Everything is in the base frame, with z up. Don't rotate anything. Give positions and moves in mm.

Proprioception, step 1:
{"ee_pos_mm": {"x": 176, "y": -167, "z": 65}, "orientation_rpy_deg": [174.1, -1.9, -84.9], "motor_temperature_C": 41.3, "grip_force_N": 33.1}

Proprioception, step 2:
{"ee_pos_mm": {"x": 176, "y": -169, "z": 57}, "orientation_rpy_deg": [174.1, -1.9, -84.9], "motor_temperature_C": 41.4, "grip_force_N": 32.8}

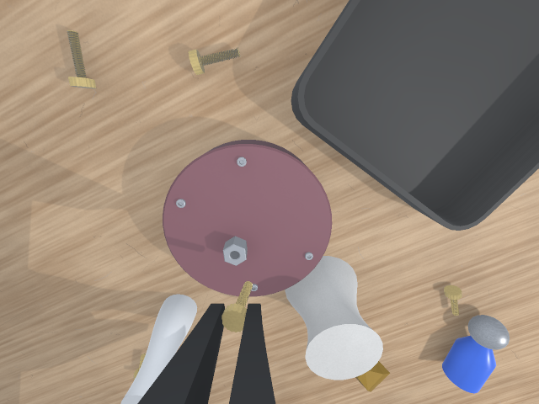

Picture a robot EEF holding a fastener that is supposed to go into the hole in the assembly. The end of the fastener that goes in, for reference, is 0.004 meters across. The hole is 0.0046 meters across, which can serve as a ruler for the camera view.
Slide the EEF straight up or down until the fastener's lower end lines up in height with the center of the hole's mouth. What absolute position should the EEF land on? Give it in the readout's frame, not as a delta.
{"x": 176, "y": -169, "z": 46}
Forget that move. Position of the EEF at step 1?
{"x": 176, "y": -167, "z": 65}
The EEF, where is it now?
{"x": 176, "y": -169, "z": 57}
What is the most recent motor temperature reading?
41.4 C
